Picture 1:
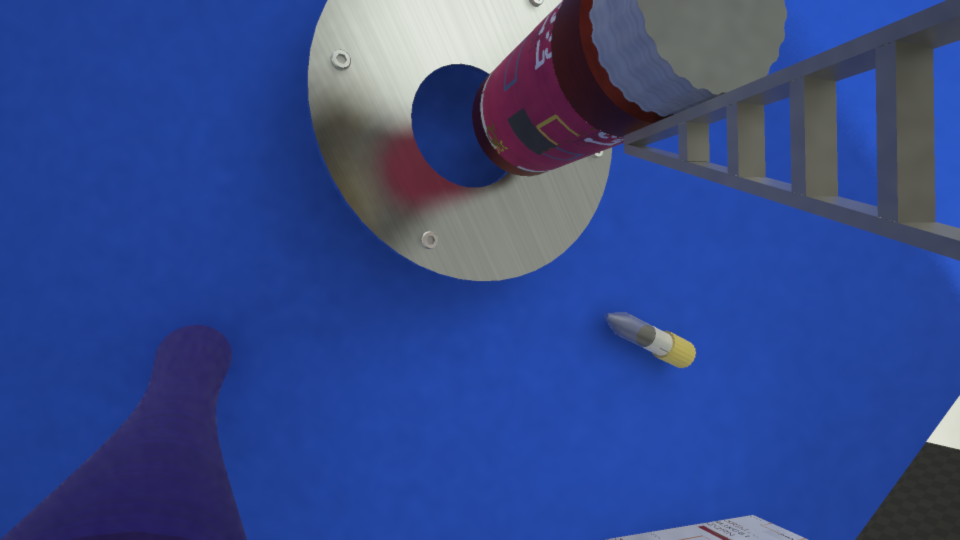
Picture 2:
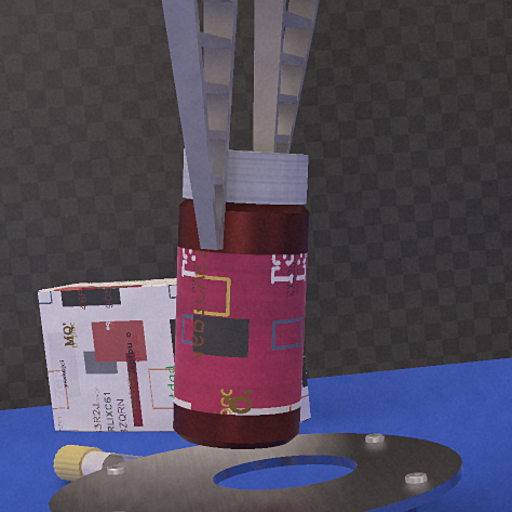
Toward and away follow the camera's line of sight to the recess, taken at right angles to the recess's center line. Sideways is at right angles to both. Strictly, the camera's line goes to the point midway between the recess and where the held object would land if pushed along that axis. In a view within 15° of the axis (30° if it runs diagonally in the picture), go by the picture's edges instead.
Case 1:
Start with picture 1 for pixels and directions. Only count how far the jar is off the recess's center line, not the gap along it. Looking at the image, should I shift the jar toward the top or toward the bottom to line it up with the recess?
Shift it toward the top of the image.
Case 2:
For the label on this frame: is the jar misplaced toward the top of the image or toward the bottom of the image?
Bottom
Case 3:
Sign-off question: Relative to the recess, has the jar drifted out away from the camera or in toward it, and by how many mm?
Out away from the camera, 10.6 mm
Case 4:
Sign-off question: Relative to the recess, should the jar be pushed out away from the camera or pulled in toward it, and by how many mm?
In toward the camera, 10.6 mm
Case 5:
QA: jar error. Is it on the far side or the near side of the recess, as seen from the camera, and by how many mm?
Far side, 10.6 mm
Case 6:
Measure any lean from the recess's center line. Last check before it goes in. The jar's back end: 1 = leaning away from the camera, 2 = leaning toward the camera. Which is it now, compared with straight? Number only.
2
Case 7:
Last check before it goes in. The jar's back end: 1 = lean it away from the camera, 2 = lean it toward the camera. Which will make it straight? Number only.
1
